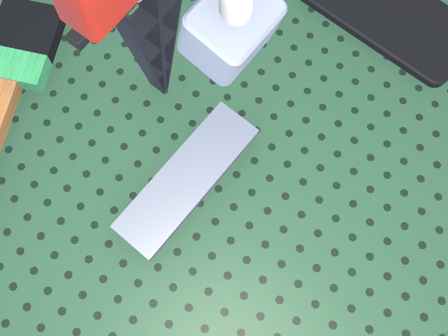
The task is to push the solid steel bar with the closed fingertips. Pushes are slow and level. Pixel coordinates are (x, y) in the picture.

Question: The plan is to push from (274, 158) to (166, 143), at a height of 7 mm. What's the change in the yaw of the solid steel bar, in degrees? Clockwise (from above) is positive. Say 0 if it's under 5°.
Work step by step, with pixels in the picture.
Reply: In the picture, it goes mostly left.
The center of mass is at (186, 179).
The push's line passes above the center of mass.
Pushing left, above the center of mass, turns it counterclockwise.
Answer: -47
